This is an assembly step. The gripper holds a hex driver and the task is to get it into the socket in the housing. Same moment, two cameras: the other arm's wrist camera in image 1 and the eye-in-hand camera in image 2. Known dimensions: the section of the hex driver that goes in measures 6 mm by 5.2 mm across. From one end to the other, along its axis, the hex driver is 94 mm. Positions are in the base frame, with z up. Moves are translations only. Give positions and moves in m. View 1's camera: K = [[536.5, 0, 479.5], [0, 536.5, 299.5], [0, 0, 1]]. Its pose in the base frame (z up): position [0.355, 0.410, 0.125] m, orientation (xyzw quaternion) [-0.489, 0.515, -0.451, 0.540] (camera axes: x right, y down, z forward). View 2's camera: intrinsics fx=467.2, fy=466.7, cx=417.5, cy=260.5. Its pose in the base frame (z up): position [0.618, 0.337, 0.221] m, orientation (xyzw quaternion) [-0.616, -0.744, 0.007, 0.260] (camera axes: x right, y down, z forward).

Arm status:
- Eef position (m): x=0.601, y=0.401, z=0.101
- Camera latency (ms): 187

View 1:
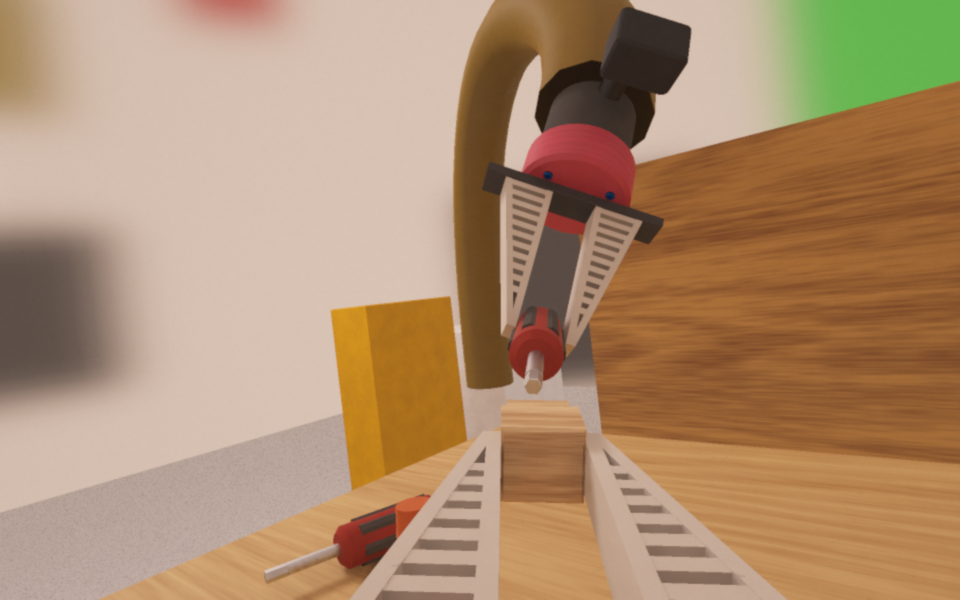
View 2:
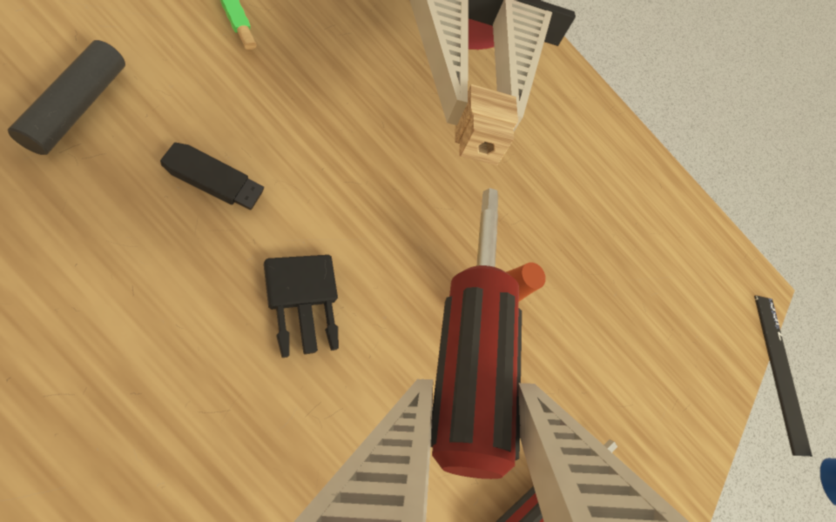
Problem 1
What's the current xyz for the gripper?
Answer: x=0.601, y=0.401, z=0.101
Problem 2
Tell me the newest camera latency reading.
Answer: 187 ms
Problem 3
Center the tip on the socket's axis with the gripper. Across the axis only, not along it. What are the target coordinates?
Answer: x=0.601, y=0.402, z=0.098
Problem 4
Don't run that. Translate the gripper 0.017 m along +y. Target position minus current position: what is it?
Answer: x=0.000, y=0.017, z=0.000
